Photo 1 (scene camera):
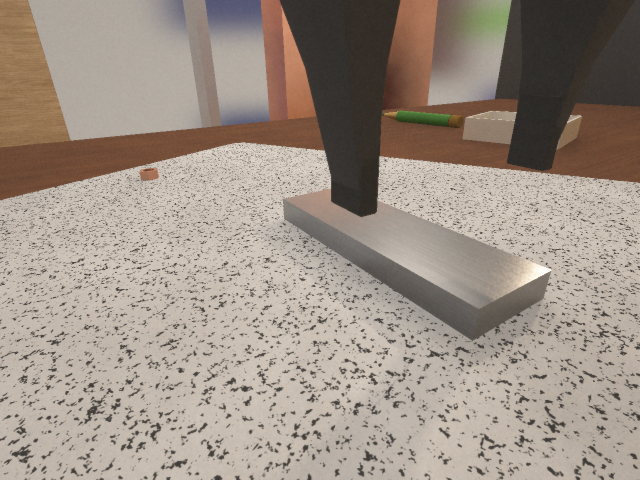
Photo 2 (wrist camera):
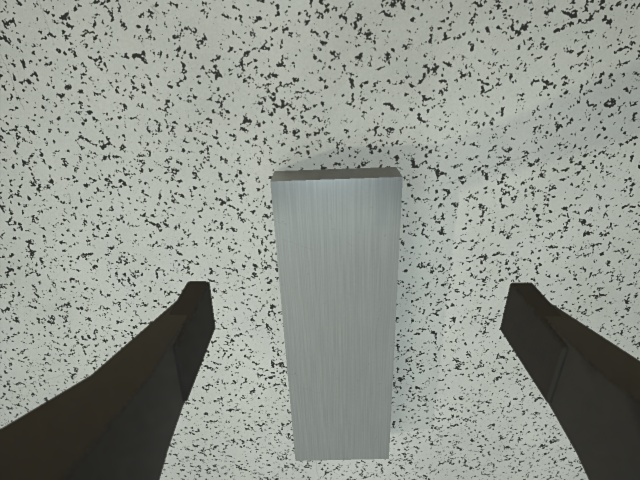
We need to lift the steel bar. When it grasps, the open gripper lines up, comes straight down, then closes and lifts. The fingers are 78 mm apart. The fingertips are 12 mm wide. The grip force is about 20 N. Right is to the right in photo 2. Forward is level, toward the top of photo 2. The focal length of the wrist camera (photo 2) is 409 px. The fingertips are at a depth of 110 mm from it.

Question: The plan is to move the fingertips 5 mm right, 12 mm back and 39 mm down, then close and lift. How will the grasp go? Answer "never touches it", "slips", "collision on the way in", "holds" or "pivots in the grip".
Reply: holds
